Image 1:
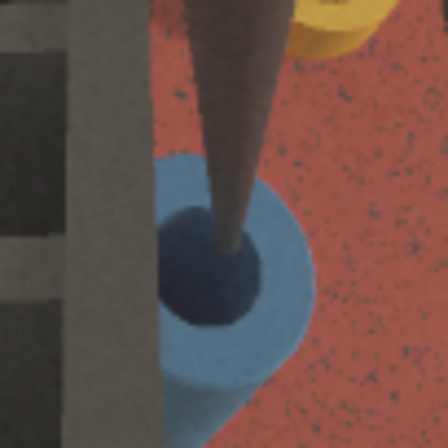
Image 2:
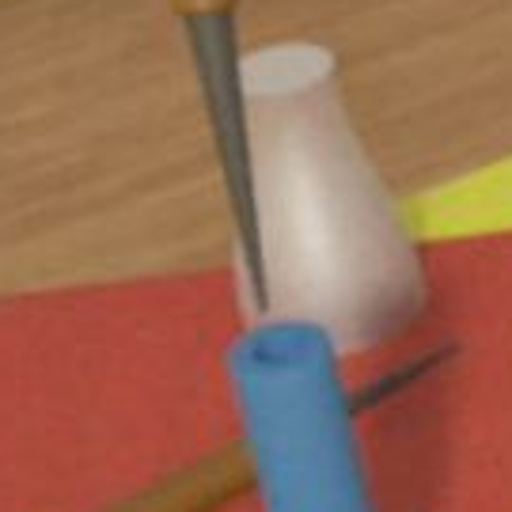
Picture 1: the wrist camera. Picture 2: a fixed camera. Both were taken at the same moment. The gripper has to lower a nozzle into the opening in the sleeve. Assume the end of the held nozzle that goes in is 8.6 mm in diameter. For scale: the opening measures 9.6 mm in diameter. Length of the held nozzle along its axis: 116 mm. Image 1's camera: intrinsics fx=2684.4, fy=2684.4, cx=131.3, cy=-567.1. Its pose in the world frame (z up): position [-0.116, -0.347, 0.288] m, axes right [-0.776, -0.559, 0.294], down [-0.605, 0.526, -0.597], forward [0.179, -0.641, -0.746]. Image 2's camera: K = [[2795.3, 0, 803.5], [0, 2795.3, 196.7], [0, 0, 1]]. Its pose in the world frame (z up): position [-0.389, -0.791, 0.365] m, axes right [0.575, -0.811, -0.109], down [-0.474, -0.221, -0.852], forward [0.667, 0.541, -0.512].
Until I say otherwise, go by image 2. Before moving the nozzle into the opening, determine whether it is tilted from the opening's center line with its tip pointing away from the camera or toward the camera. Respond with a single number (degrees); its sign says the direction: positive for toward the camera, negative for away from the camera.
+17.6

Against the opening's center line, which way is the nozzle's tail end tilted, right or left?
Right

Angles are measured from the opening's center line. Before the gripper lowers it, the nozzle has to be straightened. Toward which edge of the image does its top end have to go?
Left
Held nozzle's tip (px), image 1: (228, 244)
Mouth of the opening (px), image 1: (203, 266)
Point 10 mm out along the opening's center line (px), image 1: (245, 217)
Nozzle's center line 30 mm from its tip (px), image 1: (235, 81)
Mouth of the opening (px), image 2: (278, 347)
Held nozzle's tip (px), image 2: (263, 311)
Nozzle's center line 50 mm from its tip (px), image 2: (212, 36)
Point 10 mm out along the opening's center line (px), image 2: (267, 301)
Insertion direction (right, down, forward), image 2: [0.11, 0.85, 0.51]
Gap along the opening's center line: 7.6 mm
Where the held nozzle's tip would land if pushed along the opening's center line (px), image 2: (272, 346)
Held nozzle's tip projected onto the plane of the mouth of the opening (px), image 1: (196, 280)

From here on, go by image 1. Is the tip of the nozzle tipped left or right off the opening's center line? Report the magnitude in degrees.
Right, 17.8 deg
